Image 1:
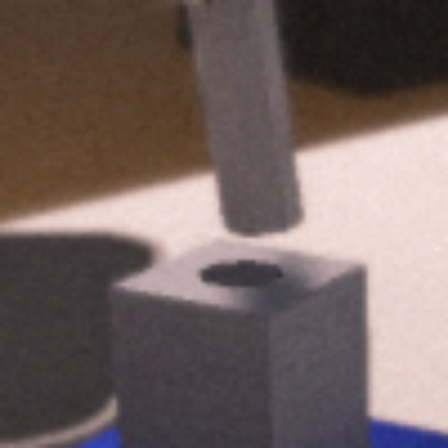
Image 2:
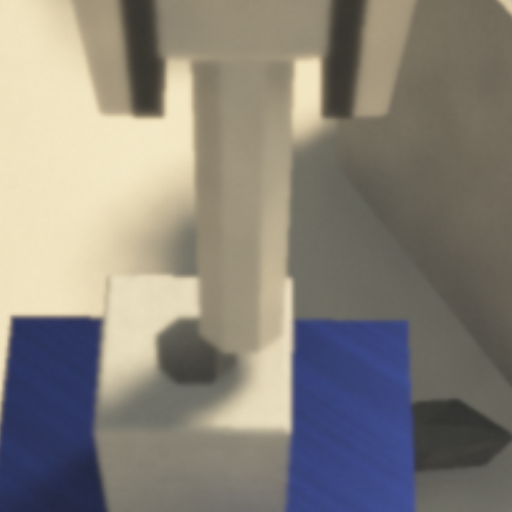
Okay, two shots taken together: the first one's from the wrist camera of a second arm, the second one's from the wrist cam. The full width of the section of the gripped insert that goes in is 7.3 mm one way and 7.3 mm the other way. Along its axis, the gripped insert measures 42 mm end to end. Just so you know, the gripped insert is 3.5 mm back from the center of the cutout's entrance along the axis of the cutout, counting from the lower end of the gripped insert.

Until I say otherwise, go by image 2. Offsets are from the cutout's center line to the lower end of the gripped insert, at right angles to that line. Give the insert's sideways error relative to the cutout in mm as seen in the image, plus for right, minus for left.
+4 mm

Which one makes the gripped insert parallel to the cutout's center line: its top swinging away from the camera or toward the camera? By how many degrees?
toward, 7 deg

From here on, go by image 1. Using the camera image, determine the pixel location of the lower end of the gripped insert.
(264, 227)

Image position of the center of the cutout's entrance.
(241, 273)

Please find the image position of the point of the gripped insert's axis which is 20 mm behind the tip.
(232, 21)

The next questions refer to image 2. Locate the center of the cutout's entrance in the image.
(195, 349)

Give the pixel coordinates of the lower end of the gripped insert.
(241, 325)

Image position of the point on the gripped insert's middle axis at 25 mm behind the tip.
(242, 67)

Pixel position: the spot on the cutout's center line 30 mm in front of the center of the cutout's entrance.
(182, 80)

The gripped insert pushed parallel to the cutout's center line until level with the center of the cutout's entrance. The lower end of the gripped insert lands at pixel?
(241, 350)

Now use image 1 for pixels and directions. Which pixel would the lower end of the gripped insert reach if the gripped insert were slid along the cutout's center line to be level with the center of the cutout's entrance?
(265, 261)
